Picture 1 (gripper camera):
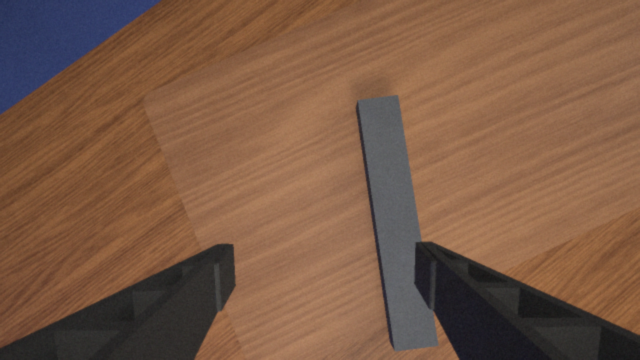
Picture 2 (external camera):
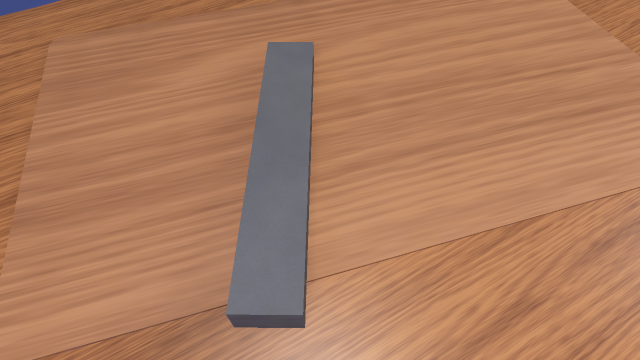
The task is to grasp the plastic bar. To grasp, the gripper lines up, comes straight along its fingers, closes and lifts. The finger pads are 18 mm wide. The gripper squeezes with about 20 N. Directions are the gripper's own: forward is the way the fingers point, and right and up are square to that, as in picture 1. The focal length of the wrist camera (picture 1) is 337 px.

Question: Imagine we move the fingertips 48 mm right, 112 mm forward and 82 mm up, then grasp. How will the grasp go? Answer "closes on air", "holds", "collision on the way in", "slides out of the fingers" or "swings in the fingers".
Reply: closes on air

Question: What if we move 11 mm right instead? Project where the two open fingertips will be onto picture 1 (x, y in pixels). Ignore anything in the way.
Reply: (262, 264) and (442, 262)

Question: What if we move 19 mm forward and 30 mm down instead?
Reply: (248, 308) and (401, 306)

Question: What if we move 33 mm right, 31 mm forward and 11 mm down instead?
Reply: (318, 261) and (464, 259)

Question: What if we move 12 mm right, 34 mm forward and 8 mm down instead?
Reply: (276, 252) and (419, 250)
